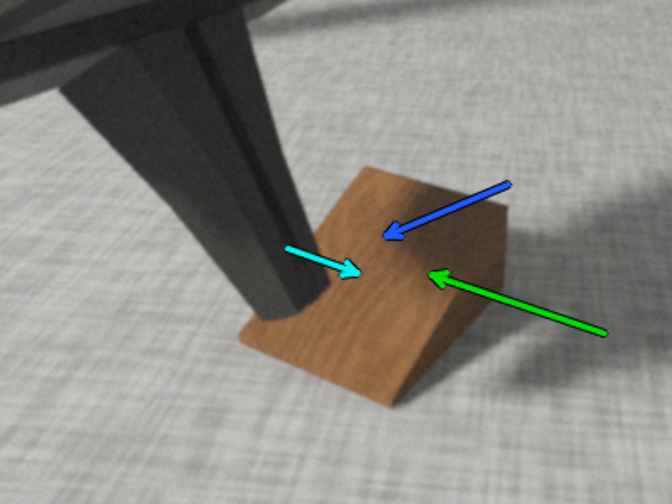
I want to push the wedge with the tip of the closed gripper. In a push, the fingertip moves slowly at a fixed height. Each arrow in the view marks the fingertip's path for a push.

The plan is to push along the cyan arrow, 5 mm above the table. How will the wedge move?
It slides along with almost no turn.
